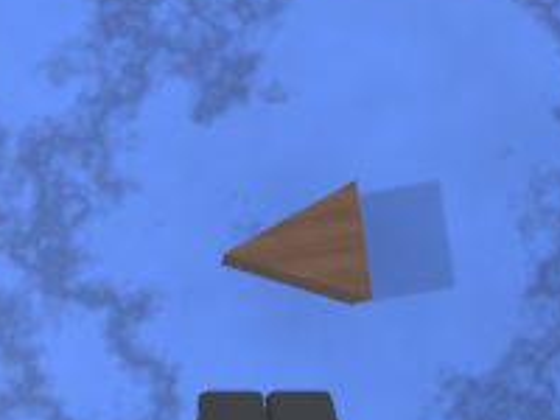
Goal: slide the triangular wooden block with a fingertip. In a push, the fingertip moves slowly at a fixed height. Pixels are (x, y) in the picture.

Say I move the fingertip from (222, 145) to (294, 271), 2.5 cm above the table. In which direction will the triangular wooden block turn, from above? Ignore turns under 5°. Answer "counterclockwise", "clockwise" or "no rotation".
counterclockwise
